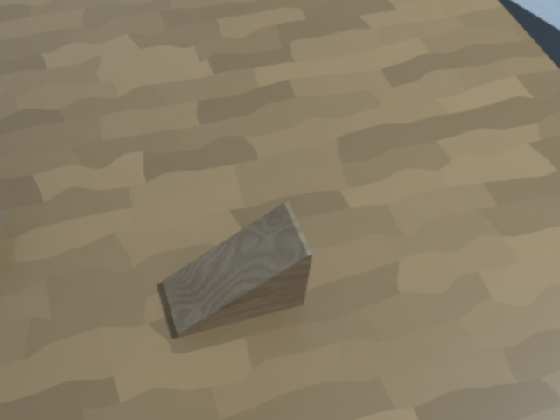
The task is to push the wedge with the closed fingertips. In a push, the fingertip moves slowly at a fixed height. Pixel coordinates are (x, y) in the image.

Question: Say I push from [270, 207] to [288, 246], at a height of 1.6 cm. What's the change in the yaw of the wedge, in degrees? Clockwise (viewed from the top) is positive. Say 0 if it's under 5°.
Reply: 27
